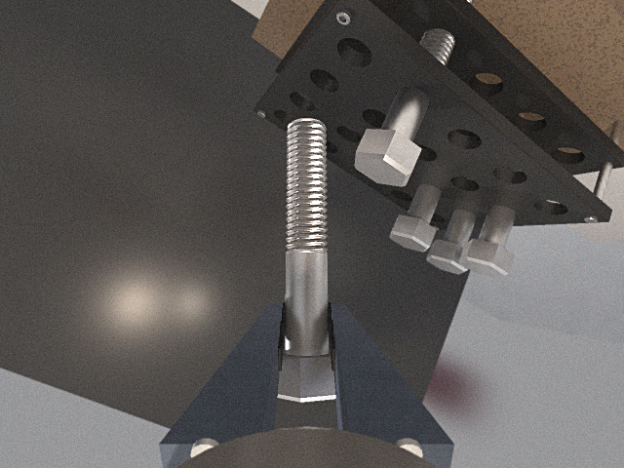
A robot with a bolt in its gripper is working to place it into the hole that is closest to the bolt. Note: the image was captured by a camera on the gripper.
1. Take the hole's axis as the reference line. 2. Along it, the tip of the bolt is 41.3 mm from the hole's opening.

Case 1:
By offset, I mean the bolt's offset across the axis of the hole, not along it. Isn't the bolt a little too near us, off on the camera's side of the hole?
Yes

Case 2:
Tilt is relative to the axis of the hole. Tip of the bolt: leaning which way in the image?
Left

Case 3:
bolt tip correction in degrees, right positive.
25

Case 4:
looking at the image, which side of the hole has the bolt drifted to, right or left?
left

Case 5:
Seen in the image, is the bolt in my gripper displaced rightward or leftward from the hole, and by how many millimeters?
Leftward, 4 mm

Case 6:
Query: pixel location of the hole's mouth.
[354, 53]

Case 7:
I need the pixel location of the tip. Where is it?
[306, 126]

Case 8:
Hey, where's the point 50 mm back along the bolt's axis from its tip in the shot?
[306, 249]

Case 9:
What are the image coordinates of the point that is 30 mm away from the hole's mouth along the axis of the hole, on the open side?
[325, 109]

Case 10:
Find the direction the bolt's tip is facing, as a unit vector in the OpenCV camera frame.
[0.00, -0.98, 0.21]

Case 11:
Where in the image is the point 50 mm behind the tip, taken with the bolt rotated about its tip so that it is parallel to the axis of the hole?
[250, 236]

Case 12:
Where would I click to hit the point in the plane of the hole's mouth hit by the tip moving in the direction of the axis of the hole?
[347, 46]
